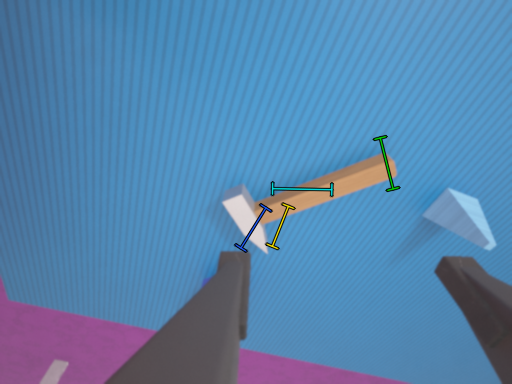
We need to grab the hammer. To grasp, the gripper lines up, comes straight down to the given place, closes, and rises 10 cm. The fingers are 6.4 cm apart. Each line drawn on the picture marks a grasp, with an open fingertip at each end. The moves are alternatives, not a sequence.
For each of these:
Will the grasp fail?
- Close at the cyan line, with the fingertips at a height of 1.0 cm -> Yes.
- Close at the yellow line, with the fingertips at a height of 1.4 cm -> Yes.
